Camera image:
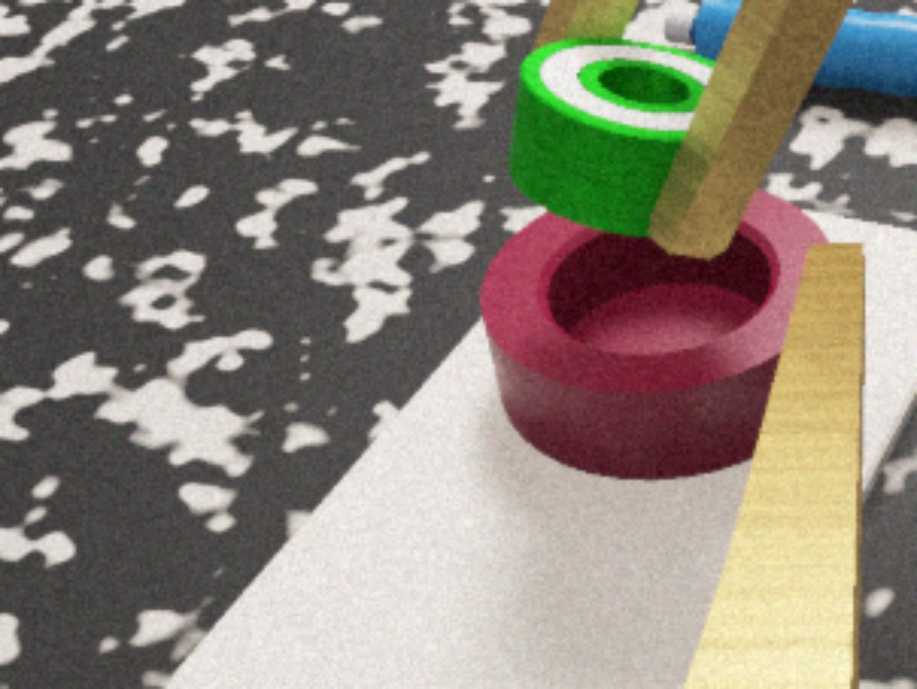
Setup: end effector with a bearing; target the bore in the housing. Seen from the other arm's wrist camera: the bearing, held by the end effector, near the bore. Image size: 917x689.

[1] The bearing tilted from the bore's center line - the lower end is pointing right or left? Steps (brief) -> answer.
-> Lower end at (628, 180)
10 mm back along its center line: (642, 101)
If it were straight, that would be at (618, 105)
The difference has a component of 24.7 px right
At about 9.0 px/mm, that's 24.7 / 9.0 = 2.7 mm
Its rear end leans asin(2.7 / 10) = 16° that way, so its lower end points left
So: left
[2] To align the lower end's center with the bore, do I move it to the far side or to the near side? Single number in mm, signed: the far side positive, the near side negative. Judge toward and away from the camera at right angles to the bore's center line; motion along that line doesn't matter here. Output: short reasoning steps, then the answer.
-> Lower end at (628, 180), bore at (658, 276)
Gap along the axis ≈ 19.8 mm
Pushed straight in, it lands at (648, 315)
Its miss has a component of 36.9 px to the near side
Scale that way ≈ 4.87 px/mm
Offset = 36.9 / 4.87 = 7.6 mm
So: 7.6
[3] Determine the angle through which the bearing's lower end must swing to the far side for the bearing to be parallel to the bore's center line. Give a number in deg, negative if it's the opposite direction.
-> 7
